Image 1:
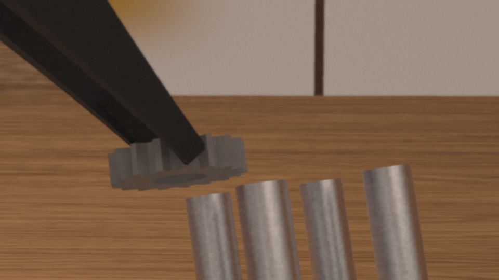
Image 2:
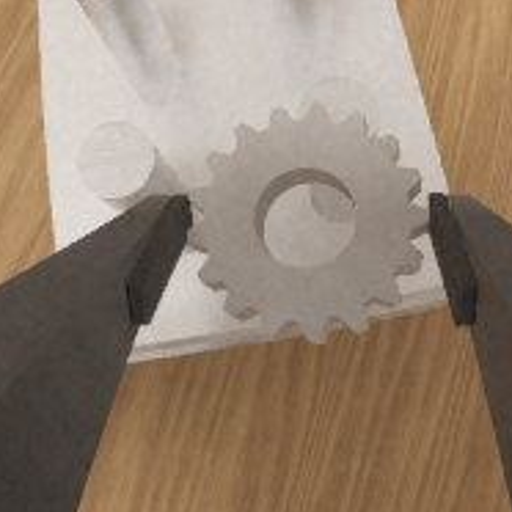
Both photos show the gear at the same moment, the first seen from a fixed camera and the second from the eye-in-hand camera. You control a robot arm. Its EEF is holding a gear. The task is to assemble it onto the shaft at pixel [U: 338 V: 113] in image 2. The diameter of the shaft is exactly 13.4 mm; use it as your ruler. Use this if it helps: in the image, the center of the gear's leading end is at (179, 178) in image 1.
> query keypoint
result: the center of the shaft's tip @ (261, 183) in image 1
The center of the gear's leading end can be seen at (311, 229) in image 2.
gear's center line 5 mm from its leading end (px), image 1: (177, 159)
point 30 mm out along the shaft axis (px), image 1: (244, 67)
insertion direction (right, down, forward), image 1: [0.14, 0.99, -0.09]
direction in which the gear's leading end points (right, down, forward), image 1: [0.12, 0.98, -0.18]
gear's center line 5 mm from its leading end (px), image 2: (307, 221)
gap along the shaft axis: 0.004 m
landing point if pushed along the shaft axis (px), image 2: (312, 233)
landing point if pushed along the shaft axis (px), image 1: (181, 194)
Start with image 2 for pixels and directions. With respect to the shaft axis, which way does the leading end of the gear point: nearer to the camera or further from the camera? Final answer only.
nearer
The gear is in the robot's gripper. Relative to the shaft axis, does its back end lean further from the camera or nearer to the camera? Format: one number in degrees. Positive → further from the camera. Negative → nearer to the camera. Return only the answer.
2
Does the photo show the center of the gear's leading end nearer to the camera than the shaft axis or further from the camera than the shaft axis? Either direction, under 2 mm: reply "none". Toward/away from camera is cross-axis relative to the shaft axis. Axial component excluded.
nearer
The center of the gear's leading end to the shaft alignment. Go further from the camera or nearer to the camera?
further
